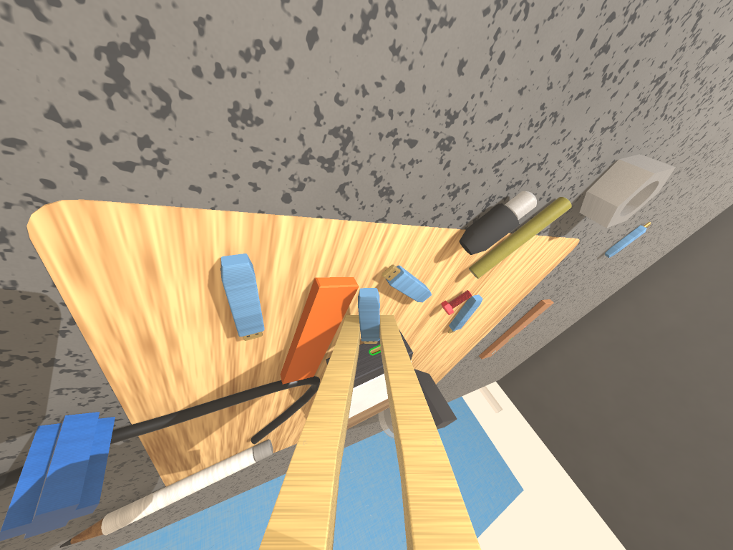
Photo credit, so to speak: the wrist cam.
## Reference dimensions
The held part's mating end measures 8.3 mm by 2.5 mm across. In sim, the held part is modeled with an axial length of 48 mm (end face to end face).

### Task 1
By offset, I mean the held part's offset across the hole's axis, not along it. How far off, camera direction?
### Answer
1.3 mm too far from the camera.
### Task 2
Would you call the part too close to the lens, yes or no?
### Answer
No
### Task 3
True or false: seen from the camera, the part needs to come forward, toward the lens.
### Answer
True
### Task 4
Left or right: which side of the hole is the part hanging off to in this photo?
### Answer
left
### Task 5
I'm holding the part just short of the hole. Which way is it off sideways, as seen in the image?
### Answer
Left.
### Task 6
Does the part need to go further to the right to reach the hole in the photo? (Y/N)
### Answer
Y
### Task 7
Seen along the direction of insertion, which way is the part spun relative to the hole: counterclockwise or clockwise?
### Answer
It's spun clockwise.
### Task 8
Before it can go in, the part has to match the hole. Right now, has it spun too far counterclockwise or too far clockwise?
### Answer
clockwise
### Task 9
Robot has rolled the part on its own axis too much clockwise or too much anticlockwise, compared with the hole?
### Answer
clockwise
